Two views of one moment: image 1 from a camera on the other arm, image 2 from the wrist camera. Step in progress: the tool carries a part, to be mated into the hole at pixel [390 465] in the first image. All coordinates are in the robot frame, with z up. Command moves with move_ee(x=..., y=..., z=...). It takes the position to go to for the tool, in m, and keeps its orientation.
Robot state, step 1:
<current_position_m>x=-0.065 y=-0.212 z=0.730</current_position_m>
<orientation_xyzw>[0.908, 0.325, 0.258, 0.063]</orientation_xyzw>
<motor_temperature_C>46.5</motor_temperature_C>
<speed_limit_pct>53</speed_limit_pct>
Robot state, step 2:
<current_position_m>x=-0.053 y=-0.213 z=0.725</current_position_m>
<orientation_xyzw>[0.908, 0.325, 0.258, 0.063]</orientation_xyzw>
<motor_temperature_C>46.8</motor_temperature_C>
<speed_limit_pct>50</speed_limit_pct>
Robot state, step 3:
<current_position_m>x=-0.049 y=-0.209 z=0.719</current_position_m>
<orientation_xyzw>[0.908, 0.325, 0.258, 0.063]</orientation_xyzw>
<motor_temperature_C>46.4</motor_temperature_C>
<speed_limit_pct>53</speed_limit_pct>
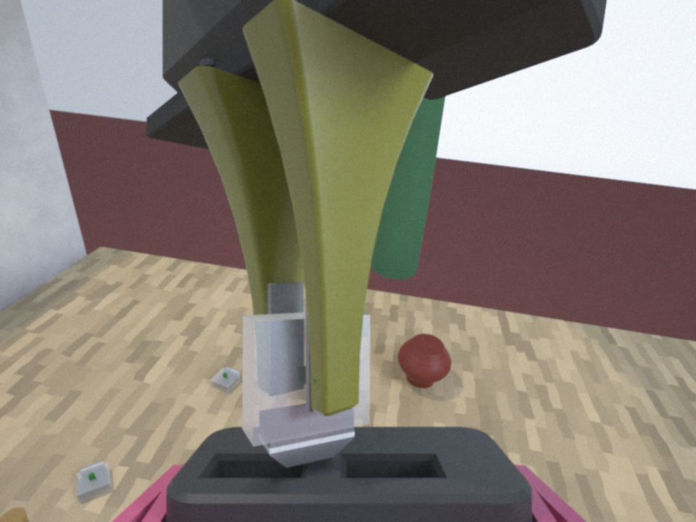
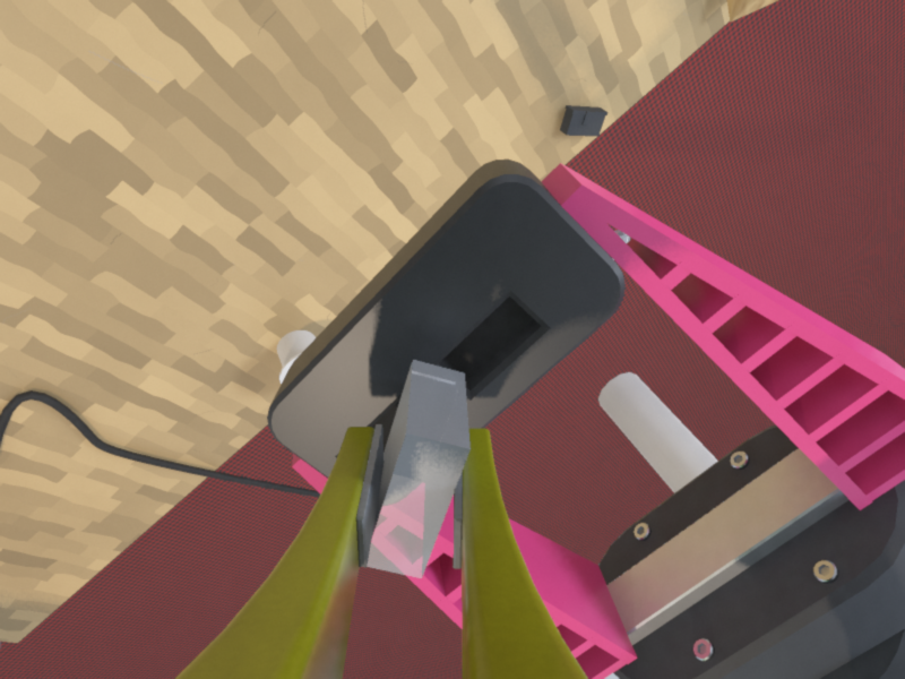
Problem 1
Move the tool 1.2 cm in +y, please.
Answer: move_ee(x=-0.049, y=-0.197, z=0.719)

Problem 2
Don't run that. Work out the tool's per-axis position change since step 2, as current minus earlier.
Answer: x=0.004 y=0.004 z=-0.006
